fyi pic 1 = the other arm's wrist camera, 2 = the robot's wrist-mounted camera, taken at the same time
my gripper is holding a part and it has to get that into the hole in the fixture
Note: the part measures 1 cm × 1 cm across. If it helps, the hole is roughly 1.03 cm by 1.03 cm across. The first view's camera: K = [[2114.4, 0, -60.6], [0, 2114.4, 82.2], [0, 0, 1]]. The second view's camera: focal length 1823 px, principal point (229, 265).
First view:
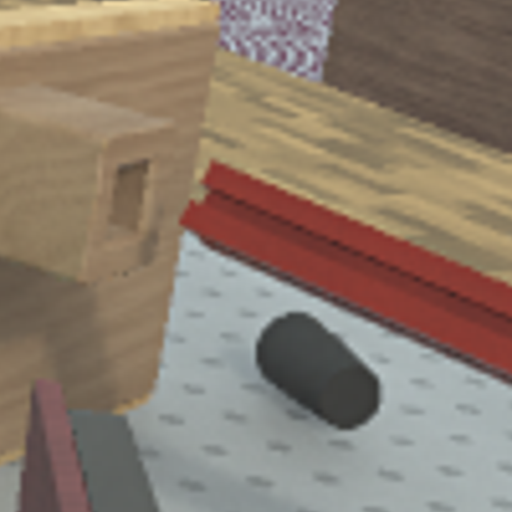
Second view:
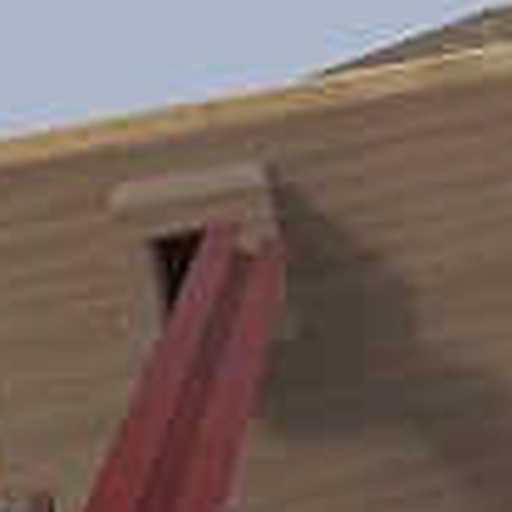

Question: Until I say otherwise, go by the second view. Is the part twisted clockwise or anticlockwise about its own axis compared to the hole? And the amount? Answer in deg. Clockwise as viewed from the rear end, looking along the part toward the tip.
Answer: Clockwise, 28°
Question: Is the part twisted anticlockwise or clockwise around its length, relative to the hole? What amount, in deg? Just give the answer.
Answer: Clockwise, 28°
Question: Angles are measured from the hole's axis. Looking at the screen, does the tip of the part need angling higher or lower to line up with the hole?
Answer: Lower
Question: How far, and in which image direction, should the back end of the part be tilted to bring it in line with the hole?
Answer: 7° to the right
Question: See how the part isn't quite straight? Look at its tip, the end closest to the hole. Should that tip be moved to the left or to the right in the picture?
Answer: Left
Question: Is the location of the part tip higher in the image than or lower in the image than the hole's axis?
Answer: Higher
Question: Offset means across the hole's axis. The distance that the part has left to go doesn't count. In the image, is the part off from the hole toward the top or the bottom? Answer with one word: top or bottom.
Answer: top
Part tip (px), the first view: (209, 204)
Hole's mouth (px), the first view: (131, 203)
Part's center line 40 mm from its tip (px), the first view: (464, 315)
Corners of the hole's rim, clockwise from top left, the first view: (119, 171), (155, 163), (143, 234), (107, 244)
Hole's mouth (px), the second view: (201, 275)
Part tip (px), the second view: (240, 267)
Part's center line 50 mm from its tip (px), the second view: (191, 410)
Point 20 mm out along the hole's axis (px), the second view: (202, 306)
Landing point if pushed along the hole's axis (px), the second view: (238, 255)
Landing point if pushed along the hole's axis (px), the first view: (151, 186)
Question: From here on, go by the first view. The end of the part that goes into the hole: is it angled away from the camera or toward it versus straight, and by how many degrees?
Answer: Away from the camera, 6°
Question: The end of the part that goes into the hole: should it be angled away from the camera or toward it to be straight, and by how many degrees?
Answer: Toward the camera, 6°
